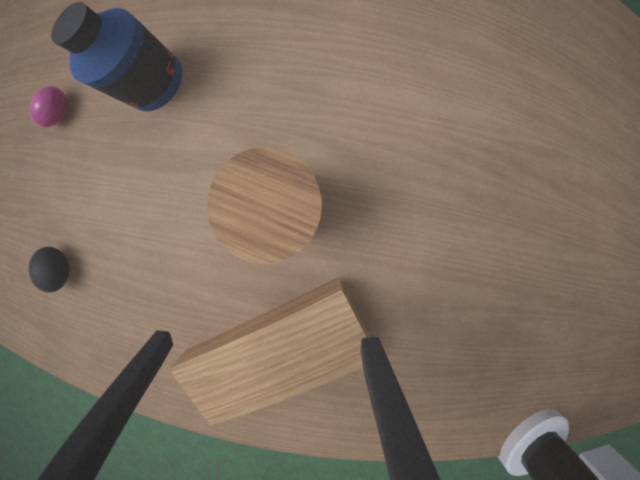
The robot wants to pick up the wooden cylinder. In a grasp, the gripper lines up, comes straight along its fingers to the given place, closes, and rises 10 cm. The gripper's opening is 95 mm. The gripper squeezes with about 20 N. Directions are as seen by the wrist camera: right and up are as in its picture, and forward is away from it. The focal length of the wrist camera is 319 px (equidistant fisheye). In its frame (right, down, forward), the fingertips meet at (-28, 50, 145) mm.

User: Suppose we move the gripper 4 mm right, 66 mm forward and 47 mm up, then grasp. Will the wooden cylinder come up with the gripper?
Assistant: No.

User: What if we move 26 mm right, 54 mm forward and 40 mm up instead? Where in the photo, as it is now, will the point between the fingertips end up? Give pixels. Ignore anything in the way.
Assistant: (317, 256)

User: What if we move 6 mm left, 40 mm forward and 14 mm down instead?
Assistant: (264, 344)
